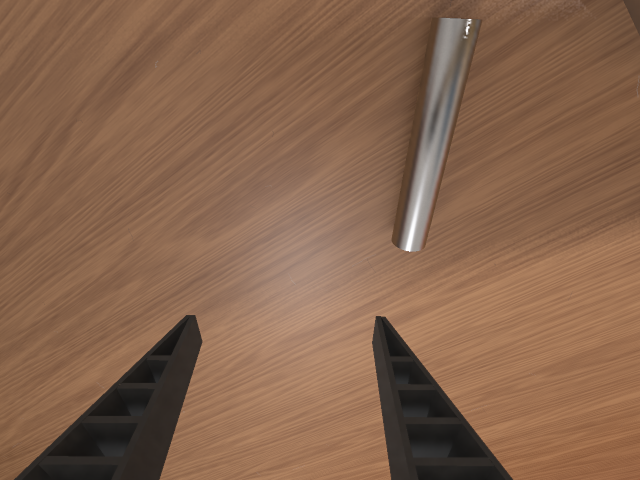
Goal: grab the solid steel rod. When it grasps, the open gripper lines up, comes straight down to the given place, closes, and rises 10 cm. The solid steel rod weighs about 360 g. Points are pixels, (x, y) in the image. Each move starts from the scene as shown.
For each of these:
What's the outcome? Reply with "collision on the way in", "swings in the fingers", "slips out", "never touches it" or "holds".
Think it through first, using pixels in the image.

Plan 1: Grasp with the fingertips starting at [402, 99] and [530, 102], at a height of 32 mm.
Way in: clear.
Between the pads: nothing. They close 10 mm short of it.
Answer: never touches it

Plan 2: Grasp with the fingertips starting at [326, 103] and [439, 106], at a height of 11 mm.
Way in: a finger hits the solid steel rod at [448, 97].
Answer: collision on the way in

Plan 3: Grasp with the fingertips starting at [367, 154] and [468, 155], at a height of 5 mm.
Way in: clear.
The fingers overlap it by 17 mm from their tips.
Width at the pads: 22 mm
Once gripped, the pads press on it head-on.
Weight: about 360 g
Center of mass: [428, 150], 5 mm horizontally from the middle of where it's gripped
The pads can hold that.
Answer: holds

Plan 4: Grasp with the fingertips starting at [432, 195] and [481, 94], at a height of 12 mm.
Way in: a finger hits the solid steel rod at [424, 205].
Answer: collision on the way in
